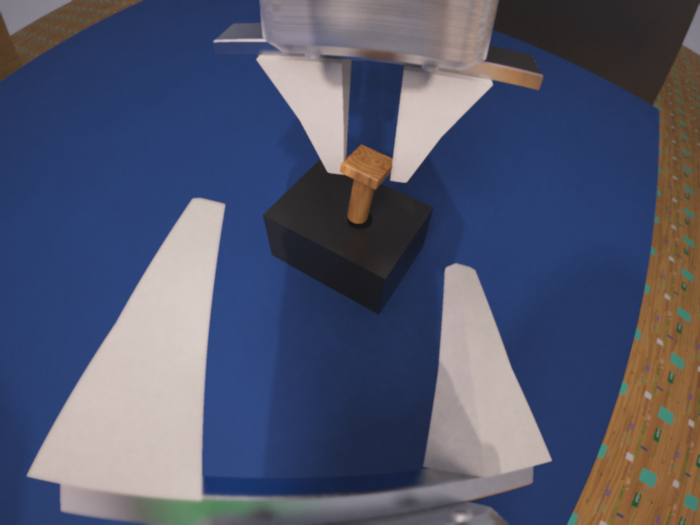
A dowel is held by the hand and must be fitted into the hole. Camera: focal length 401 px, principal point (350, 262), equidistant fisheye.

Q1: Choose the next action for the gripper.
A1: Tilt the dowel's rear end 6° left, pivoting on its tip. Move the dowel 1 mm right. Then push it straight in.
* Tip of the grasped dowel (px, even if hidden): (357, 217)
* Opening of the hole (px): (360, 219)
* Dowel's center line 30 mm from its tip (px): (367, 168)
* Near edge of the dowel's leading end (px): (356, 223)
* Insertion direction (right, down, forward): [-0.02, 0.57, 0.82]
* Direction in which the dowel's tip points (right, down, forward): [-0.13, 0.59, 0.80]
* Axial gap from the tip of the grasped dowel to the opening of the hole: 2 mm
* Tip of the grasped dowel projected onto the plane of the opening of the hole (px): (357, 220)
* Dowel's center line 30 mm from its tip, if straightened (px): (359, 168)
